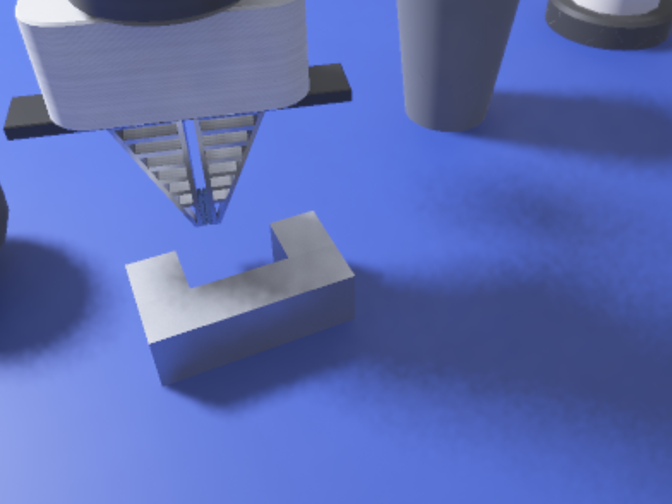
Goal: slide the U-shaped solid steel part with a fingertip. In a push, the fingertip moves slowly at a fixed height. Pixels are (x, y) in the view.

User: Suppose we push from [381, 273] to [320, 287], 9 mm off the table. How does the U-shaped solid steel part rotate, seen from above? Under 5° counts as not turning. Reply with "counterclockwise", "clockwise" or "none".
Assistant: none
